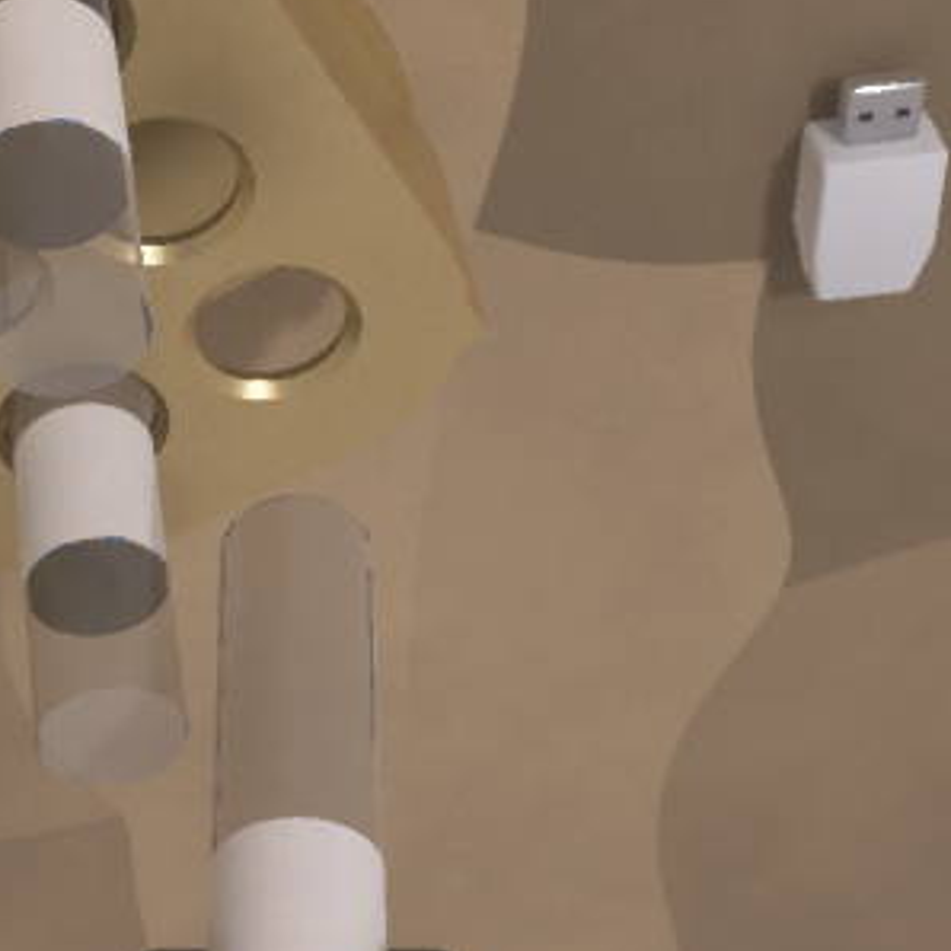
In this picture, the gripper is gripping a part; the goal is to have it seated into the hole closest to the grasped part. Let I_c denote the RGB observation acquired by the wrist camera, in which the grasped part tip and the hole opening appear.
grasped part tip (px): (296, 542)
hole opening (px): (272, 333)
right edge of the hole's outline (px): (349, 319)
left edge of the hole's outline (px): (195, 348)
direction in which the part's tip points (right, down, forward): [0.00, -0.62, 0.79]
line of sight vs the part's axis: 47 deg
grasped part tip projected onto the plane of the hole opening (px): (257, 327)

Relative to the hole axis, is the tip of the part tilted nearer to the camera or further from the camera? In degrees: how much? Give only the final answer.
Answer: further, 2 deg

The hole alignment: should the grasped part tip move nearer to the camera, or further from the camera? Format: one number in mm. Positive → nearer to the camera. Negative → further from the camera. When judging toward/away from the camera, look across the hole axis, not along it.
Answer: -1.1

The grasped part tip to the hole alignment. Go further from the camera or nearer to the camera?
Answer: further

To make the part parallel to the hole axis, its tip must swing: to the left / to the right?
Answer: left

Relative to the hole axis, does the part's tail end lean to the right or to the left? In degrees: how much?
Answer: left, 8 deg
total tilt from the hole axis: 8 deg
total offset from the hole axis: 1.6 mm
